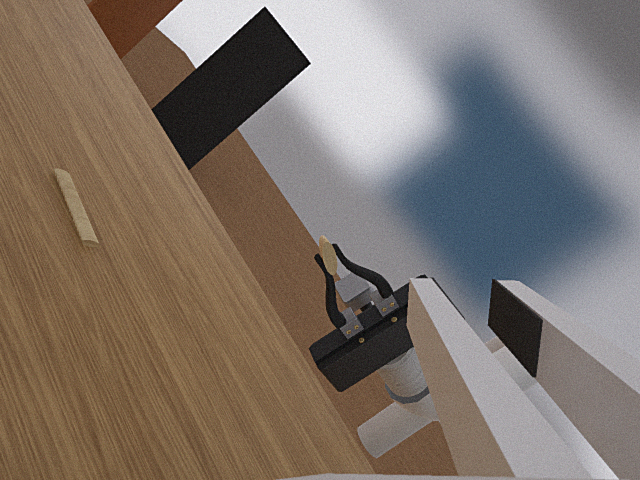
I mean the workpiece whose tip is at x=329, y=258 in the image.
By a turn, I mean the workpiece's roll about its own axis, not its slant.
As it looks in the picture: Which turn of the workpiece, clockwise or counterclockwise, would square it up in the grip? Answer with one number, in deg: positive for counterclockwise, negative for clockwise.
+21
